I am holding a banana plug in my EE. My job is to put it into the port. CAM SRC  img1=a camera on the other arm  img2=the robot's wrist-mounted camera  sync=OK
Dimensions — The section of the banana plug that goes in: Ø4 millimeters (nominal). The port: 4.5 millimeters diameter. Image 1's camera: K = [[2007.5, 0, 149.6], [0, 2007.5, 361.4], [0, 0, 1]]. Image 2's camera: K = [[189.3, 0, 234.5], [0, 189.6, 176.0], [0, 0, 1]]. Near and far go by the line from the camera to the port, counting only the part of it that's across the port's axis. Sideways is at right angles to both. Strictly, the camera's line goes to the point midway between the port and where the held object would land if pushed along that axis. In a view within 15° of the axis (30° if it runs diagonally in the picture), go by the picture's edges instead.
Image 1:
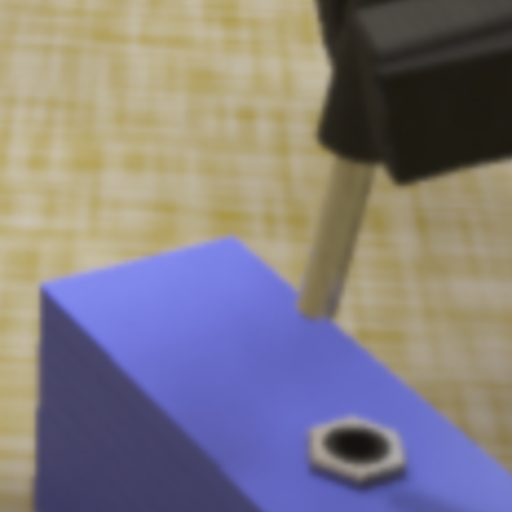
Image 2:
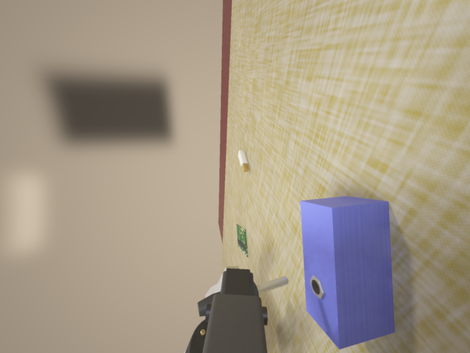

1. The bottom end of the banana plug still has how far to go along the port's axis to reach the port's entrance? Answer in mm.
13.6 mm
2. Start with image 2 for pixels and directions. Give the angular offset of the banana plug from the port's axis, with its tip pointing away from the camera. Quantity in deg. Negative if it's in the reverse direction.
5
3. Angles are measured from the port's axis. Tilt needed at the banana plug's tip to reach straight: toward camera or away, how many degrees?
Toward, 5°
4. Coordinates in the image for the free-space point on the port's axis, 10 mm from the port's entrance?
(297, 290)
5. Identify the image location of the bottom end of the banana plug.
(286, 279)
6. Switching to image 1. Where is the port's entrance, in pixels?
(356, 444)
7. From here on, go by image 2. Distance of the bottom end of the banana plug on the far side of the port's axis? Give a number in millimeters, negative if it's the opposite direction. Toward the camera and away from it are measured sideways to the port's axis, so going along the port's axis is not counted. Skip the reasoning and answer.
0.9
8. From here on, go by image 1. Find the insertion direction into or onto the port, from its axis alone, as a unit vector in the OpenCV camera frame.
[-0.06, 0.83, 0.55]
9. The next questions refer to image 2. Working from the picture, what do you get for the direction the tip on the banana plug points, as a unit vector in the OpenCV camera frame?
[0.94, -0.10, 0.33]
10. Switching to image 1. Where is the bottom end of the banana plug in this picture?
(315, 314)
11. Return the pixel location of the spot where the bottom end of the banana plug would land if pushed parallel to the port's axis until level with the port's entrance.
(300, 432)
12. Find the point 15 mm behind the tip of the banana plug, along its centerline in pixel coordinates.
(352, 174)
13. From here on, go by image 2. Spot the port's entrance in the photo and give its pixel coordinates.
(315, 286)
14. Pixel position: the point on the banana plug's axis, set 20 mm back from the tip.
(251, 291)
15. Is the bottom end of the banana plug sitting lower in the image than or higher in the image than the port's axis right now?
Higher
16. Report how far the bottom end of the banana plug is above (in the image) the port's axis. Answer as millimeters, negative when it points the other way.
5.5
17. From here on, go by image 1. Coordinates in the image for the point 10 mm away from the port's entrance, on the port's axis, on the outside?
(368, 359)
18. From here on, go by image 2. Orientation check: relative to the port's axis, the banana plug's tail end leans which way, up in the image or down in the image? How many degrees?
6 degrees down
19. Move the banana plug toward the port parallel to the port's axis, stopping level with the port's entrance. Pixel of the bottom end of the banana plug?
(310, 275)
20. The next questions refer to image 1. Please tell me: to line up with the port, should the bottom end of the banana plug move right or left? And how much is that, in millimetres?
5.6 mm right
